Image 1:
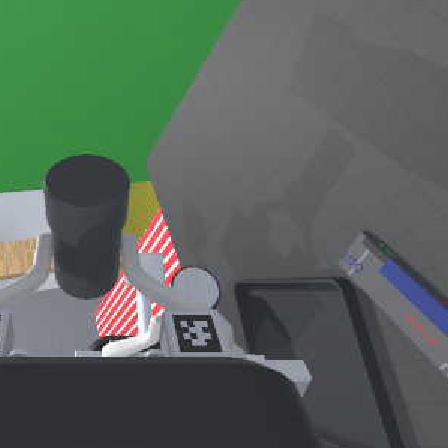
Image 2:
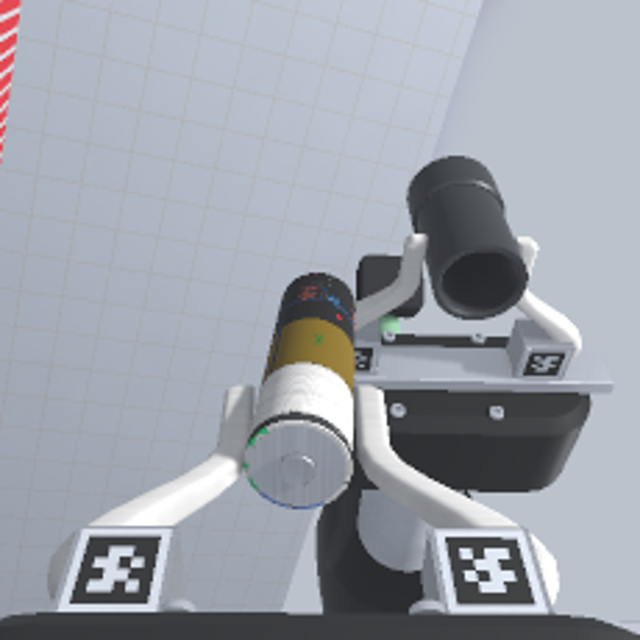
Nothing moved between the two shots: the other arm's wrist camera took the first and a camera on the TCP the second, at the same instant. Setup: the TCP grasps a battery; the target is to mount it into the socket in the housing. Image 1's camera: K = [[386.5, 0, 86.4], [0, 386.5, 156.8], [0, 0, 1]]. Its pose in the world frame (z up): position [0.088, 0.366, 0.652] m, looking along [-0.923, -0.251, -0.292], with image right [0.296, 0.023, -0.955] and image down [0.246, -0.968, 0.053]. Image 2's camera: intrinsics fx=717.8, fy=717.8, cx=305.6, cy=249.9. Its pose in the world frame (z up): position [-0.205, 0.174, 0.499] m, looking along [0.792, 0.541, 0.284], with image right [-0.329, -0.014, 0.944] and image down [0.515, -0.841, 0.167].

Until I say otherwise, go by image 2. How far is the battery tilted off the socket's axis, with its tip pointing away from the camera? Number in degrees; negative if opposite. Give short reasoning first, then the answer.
If it were straight, the battery would be seen about 40° from end-on
It's seen about 26° from end-on
Its back end leans 40 - 26 = 14° nearer to the camera, so its tip points further from the camera
Final answer: +14
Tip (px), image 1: (195, 288)
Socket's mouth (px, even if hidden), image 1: (86, 270)
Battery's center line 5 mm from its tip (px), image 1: (194, 292)
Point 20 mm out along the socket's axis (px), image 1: (86, 298)
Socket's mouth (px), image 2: (480, 284)
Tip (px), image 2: (318, 305)
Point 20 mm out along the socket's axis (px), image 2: (495, 330)
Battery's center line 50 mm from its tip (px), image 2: (305, 407)
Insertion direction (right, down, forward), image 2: [0.00, -0.58, 0.82]
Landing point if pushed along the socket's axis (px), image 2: (317, 291)
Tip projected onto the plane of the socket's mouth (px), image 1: (198, 278)
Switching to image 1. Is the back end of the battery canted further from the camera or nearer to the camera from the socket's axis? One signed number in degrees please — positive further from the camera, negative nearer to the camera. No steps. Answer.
+14
